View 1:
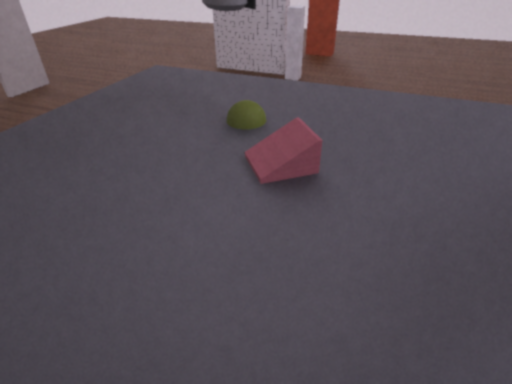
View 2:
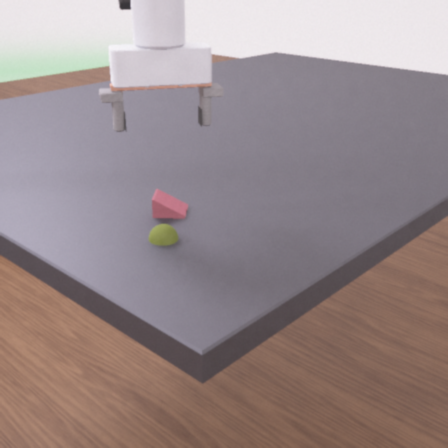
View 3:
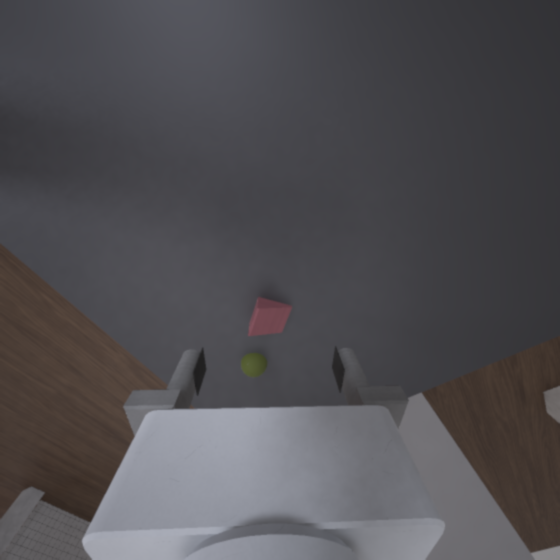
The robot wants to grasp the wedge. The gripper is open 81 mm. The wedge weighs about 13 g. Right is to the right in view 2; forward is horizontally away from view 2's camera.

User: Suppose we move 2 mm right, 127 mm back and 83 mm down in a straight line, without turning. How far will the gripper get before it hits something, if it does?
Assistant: All the way
